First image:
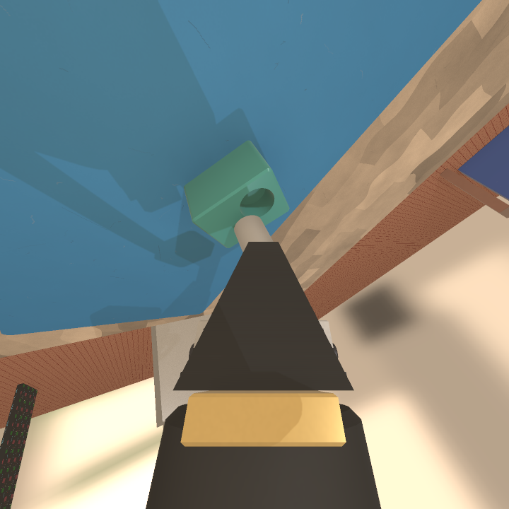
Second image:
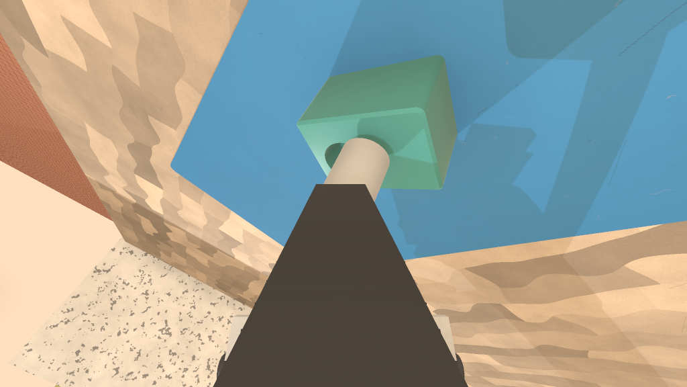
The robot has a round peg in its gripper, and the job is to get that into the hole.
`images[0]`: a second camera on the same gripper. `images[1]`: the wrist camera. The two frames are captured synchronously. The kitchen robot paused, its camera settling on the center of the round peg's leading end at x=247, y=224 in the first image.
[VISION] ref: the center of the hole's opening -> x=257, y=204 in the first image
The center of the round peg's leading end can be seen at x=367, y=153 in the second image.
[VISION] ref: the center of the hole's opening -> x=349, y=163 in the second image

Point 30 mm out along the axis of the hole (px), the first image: x=276, y=237
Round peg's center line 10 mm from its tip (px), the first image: x=252, y=235
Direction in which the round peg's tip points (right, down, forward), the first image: [-0.37, -0.75, 0.55]
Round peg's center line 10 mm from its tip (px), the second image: x=359, y=171
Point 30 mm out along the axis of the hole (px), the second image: x=322, y=215
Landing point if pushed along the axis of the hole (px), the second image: x=369, y=148
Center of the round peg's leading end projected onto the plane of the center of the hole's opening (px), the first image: x=246, y=221
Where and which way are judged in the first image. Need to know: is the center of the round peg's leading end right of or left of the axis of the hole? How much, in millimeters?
12 mm left
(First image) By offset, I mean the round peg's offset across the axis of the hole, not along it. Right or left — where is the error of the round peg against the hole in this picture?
Left
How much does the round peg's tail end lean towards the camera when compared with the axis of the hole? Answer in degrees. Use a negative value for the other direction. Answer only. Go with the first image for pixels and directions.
1
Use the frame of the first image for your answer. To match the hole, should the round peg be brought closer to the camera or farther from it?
Closer
